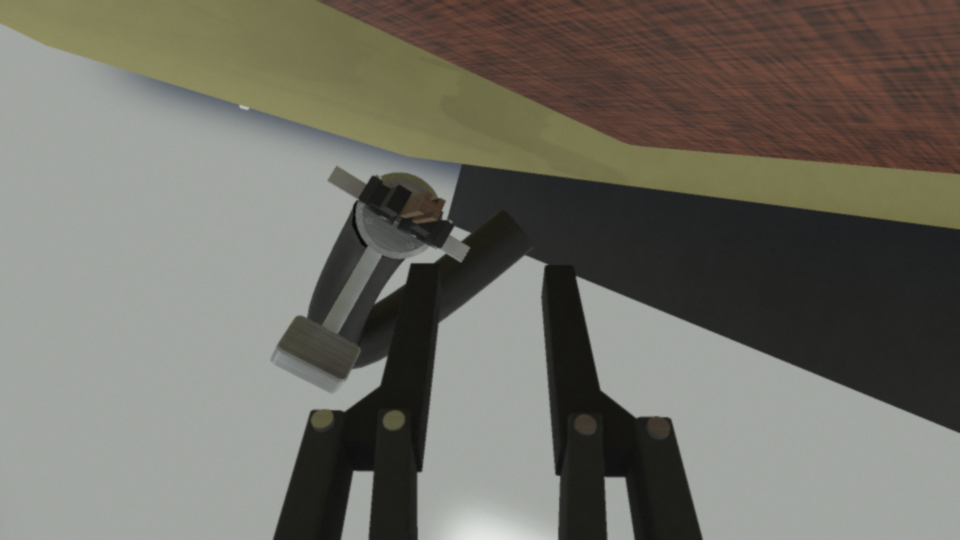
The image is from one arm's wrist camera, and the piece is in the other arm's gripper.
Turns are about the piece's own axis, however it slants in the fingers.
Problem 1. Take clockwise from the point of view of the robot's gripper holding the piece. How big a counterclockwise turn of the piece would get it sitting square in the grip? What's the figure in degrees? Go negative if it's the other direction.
7
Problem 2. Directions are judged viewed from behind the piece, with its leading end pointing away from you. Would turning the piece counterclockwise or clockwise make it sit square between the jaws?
counterclockwise
